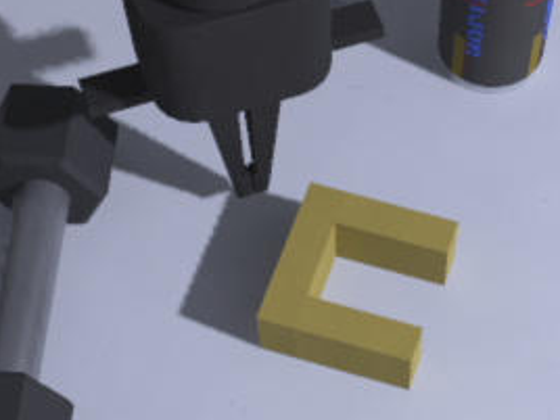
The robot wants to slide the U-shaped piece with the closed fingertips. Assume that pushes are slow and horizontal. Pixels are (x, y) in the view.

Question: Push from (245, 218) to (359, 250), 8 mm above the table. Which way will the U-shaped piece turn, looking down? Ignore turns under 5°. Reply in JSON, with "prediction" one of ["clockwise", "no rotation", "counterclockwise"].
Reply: {"prediction": "clockwise"}
